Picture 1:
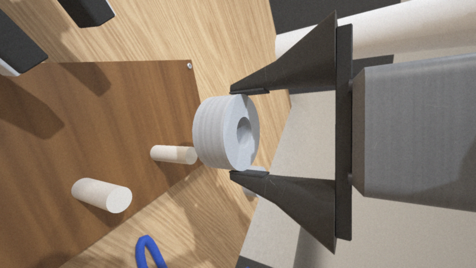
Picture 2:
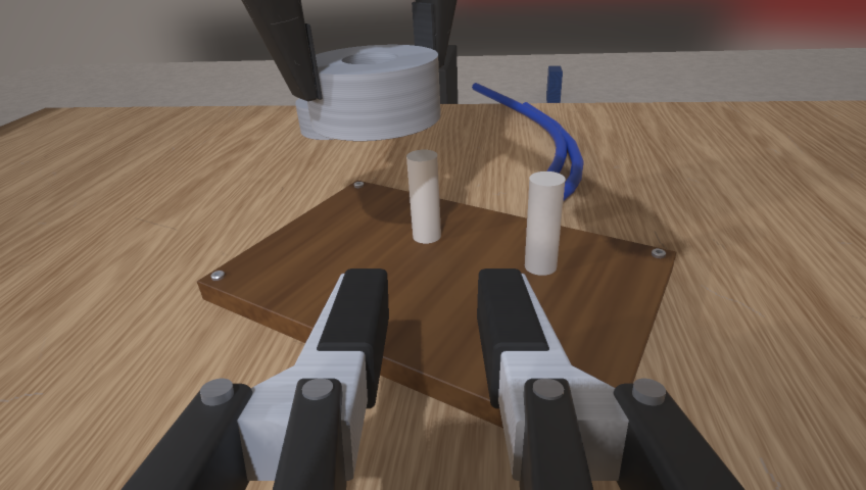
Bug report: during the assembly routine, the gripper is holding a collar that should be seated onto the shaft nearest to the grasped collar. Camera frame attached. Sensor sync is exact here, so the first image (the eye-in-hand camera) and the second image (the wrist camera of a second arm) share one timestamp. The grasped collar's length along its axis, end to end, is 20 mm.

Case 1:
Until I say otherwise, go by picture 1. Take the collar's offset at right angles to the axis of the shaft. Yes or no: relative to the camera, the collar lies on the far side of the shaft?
Yes
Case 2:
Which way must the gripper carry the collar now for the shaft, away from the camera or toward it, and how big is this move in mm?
Toward the camera, 3.3 mm.
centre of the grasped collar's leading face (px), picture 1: x=216, y=132
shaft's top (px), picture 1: x=191, y=155
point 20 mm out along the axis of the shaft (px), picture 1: x=216, y=157
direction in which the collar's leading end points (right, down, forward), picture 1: [-0.87, -0.01, 0.50]
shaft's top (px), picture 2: x=421, y=155
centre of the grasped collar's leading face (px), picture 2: x=376, y=118
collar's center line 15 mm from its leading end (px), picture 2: x=371, y=74
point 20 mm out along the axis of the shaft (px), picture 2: x=418, y=101
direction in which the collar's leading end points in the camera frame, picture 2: [0.05, 0.85, 0.52]
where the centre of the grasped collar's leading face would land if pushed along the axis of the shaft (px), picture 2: x=381, y=164
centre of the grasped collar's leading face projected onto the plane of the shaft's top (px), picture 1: x=196, y=132
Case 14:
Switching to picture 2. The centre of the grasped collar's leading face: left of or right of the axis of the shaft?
left
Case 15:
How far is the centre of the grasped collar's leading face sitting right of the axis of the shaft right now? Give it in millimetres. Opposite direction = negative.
-14.9
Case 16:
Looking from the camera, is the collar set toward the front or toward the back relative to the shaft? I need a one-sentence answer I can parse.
It is set toward the front.
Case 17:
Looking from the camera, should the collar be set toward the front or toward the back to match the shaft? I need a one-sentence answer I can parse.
It should be set toward the back.
